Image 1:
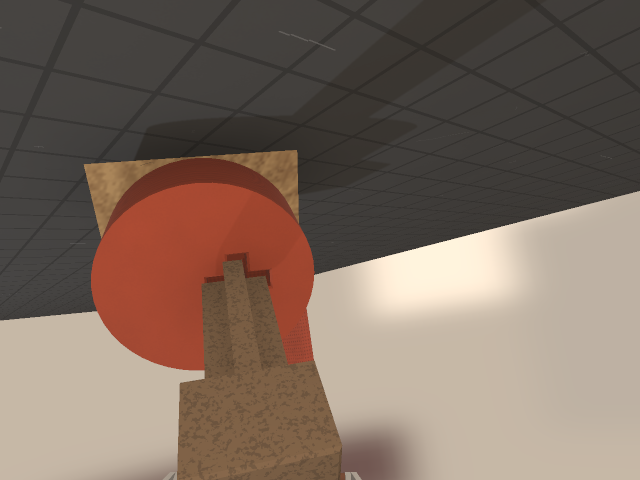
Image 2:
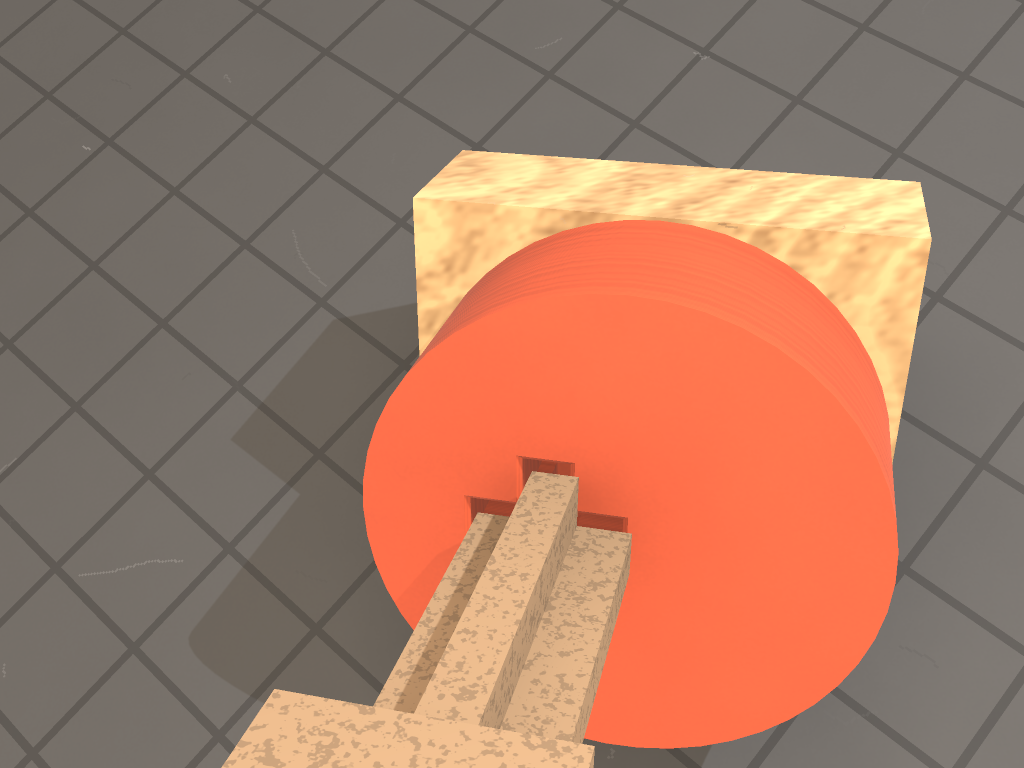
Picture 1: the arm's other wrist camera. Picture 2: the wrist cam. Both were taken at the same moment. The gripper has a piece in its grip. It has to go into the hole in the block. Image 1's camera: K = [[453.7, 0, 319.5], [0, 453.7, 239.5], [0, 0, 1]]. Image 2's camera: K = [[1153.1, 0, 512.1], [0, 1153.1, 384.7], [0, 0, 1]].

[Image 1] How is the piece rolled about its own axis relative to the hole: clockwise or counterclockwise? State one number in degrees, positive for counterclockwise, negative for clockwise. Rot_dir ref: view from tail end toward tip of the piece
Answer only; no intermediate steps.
0
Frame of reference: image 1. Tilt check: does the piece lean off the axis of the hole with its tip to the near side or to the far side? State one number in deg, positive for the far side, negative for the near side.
-3
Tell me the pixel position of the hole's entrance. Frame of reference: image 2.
(544, 530)
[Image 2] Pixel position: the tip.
(554, 539)
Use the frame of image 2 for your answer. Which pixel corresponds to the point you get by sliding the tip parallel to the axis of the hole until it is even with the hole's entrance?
(557, 532)
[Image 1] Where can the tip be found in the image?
(234, 285)
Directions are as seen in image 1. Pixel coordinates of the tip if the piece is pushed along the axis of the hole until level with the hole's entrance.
(234, 283)
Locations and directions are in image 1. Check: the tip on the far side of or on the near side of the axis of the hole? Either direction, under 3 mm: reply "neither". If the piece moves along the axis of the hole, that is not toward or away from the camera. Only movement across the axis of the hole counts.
neither
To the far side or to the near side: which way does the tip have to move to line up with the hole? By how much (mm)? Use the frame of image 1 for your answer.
0 mm
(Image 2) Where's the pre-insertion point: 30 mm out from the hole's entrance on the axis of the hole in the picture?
(503, 633)
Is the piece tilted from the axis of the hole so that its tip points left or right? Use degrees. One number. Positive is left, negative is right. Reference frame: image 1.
-1
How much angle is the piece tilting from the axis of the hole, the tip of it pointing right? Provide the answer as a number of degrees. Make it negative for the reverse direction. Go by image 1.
1
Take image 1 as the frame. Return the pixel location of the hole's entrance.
(239, 282)
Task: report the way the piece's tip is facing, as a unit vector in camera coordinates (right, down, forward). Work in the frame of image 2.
[0.24, -0.40, 0.89]
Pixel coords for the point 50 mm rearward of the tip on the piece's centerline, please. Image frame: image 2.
(482, 718)
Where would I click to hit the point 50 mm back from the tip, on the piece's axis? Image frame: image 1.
(245, 363)
